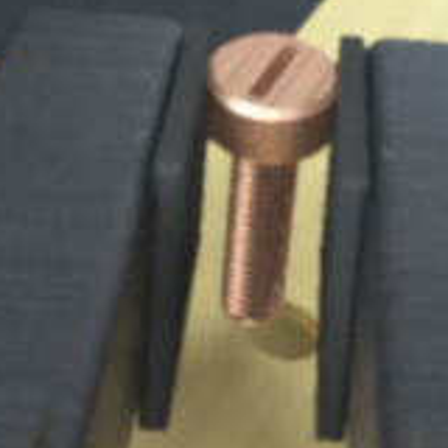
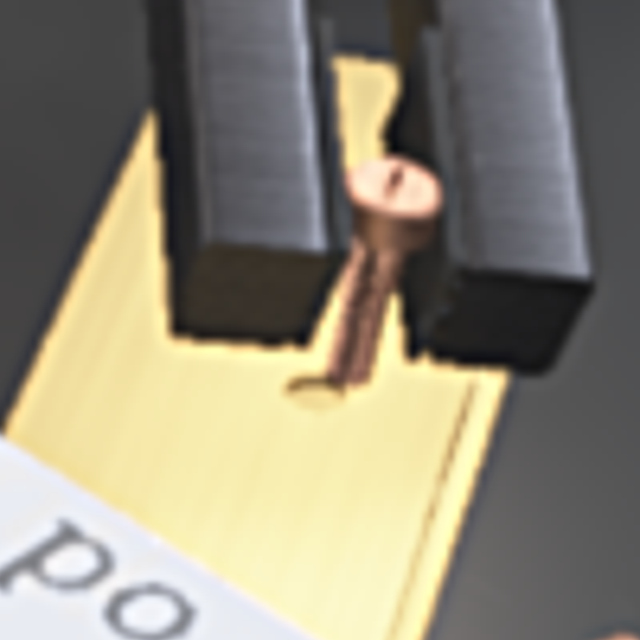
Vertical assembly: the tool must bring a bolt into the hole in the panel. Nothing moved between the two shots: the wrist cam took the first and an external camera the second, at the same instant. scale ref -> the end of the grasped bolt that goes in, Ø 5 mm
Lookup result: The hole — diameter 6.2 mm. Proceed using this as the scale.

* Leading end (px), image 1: [251, 303]
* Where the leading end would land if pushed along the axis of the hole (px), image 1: [245, 321]
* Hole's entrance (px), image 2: [315, 392]
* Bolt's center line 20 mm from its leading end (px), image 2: [386, 212]
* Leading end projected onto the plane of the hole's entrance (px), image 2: [347, 391]
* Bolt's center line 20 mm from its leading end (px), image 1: [270, 106]
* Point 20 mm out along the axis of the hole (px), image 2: [321, 229]
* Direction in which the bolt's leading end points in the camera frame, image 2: [-0.10, 0.87, 0.49]
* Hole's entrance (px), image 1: [284, 330]
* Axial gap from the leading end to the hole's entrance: 2.1 mm

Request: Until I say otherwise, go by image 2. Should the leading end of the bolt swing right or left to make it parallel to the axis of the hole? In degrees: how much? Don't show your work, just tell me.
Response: Right, 9°

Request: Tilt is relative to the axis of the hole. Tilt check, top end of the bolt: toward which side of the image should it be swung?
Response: Left
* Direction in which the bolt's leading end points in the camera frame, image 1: [-0.14, 0.79, 0.60]
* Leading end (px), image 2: [348, 374]

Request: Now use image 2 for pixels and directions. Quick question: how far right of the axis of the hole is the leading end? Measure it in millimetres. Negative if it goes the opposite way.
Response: +3.1

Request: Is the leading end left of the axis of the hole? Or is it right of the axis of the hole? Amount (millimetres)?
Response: Right, 3.1 mm
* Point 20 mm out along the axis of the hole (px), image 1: [349, 145]

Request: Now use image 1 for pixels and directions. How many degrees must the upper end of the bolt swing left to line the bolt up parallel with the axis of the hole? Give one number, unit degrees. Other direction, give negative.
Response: -9
